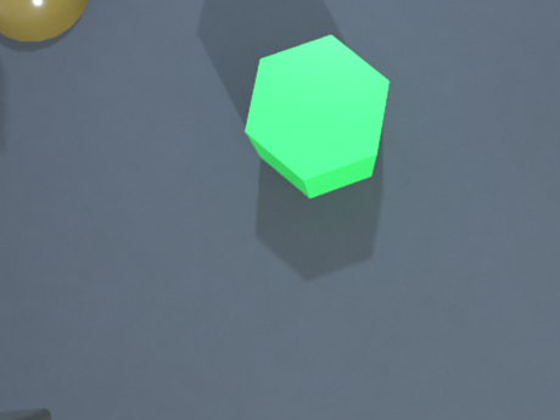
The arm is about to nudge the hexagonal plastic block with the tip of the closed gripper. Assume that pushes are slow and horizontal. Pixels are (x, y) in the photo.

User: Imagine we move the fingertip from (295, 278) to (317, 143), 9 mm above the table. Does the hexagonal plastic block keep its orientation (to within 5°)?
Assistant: Yes.
